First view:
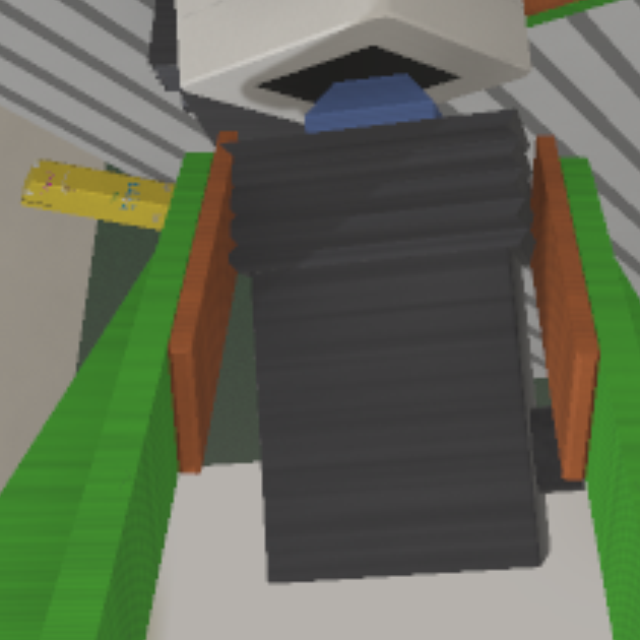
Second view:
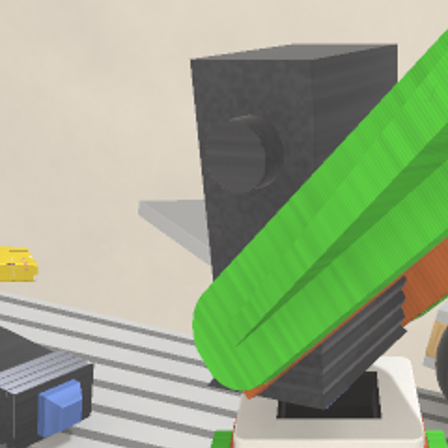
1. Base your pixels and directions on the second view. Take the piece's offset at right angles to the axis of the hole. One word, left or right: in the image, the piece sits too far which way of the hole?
left
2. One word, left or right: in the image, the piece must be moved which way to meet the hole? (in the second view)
right
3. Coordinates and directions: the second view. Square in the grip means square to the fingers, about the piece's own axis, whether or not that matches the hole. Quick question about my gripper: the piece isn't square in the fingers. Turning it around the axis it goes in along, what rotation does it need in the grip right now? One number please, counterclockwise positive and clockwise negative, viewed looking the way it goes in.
-10°
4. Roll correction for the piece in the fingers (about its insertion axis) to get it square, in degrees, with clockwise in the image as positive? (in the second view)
10°
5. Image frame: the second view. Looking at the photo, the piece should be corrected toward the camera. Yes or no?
No
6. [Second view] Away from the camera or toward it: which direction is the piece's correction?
Away from the camera.
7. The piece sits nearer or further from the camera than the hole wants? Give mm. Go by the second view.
Nearer, 0.8 mm.
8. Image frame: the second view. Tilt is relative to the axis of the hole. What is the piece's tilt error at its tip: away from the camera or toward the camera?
The tip is off by 2° toward the camera.
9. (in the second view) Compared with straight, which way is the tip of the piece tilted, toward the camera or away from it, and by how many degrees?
Toward the camera, 2°
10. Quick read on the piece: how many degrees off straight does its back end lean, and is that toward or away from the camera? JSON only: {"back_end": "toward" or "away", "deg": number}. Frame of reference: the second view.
{"back_end": "away", "deg": 2}
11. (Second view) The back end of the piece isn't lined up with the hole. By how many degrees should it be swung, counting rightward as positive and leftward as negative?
+2°
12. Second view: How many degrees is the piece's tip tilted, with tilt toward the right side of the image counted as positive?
2°
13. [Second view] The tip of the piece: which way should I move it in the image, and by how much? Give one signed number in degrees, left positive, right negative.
2°
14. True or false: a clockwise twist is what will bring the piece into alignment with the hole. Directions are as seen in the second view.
False
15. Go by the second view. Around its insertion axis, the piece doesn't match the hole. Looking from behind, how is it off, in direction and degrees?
Clockwise by 26°
